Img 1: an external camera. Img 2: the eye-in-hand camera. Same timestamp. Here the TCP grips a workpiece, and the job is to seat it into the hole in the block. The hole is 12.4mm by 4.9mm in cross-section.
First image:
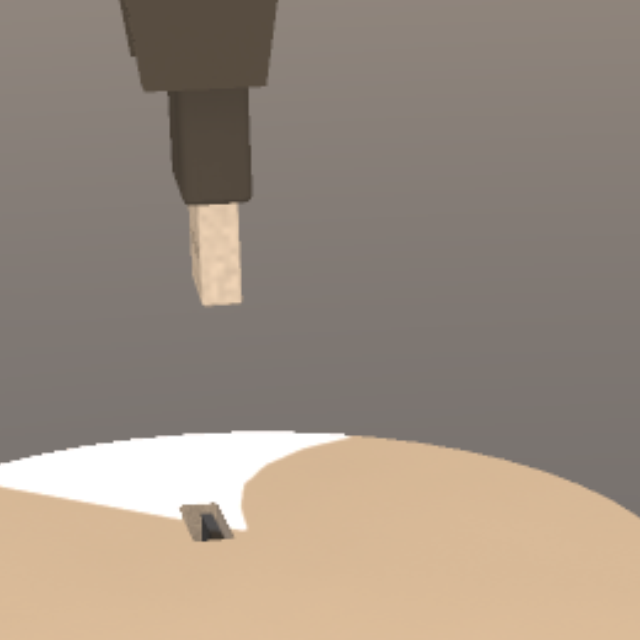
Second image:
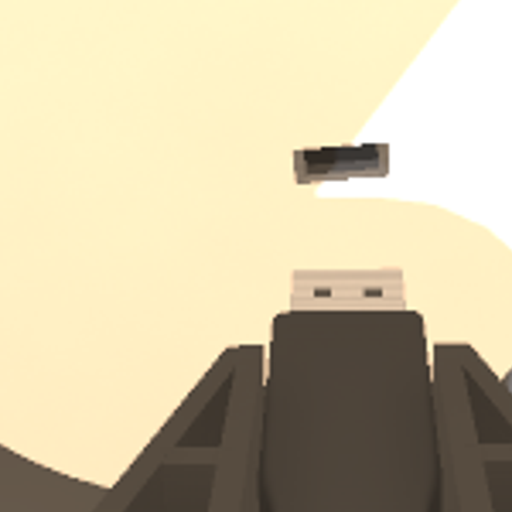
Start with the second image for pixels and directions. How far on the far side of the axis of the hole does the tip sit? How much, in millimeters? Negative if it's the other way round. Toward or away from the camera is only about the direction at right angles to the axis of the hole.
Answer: 2

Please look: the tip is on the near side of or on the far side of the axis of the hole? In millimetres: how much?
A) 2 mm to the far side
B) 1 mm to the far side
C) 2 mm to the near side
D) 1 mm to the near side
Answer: A

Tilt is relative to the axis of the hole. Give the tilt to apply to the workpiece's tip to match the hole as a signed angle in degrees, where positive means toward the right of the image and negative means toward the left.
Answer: -2°

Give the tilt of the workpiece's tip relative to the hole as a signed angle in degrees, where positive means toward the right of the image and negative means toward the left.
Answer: +2°

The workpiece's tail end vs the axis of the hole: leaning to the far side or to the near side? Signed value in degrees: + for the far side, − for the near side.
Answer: -2
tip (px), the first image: [216, 290]
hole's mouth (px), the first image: [205, 521]
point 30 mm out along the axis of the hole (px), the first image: [198, 277]
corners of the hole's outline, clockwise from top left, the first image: [177, 505], [217, 502], [235, 538], [193, 542]
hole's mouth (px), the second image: [342, 163]
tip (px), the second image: [347, 286]
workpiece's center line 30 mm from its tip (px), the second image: [349, 444]
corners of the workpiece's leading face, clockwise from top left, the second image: [292, 268], [402, 267], [402, 303], [293, 305]
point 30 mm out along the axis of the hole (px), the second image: [353, 276]
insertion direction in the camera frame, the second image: [-0.04, -0.41, 0.91]
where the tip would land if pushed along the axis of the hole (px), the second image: [338, 177]
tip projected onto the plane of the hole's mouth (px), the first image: [222, 522]

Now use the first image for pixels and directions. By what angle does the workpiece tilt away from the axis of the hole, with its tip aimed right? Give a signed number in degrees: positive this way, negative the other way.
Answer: 1
